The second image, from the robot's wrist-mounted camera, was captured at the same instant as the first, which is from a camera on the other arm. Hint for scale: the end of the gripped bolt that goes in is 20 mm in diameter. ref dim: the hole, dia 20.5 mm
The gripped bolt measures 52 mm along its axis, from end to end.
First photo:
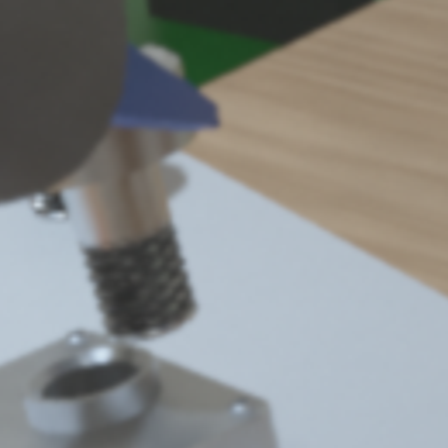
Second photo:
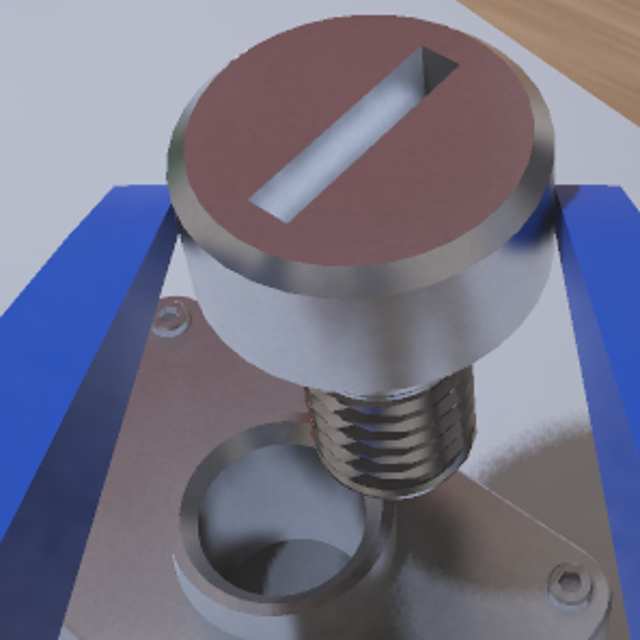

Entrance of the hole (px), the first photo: [87, 373]
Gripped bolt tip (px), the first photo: [152, 322]
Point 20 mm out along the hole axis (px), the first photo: [63, 281]
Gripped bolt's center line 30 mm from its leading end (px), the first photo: [110, 182]
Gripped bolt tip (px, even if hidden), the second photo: [394, 430]
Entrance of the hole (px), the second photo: [281, 507]
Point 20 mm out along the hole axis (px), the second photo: [266, 410]
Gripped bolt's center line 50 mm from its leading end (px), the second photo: [359, 141]
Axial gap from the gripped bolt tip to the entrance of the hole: 7 mm
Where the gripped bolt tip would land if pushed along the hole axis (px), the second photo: [396, 464]
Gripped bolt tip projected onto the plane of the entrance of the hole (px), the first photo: [160, 356]
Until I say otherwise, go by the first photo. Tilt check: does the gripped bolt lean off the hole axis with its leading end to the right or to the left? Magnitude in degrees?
Right, 2.3°
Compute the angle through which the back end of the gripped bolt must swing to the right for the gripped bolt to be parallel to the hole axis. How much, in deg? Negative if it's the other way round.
2.3
